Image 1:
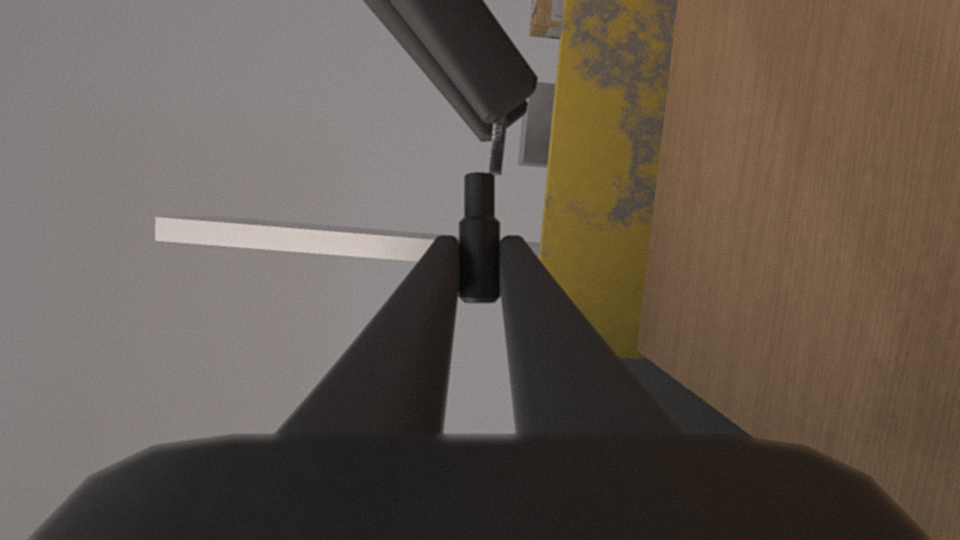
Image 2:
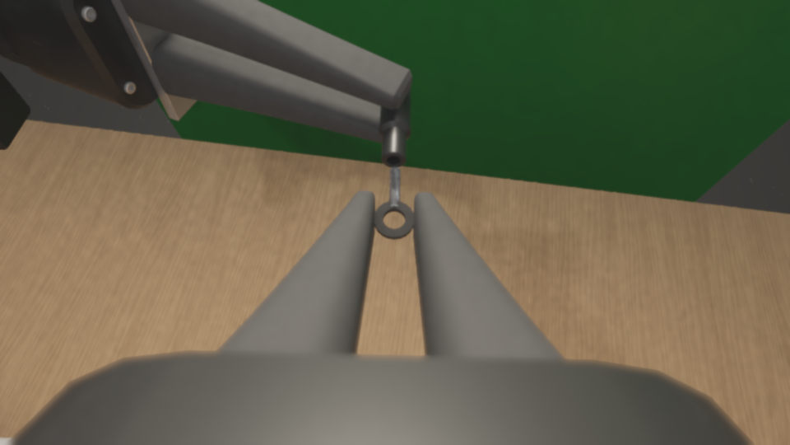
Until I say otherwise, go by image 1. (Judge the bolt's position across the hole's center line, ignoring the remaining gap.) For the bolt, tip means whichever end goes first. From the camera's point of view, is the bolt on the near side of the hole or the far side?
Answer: The far side.
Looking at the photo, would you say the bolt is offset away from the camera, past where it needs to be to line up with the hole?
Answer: Yes
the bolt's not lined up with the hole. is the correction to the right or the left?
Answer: to the left
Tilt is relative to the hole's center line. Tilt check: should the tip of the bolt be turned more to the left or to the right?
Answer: right
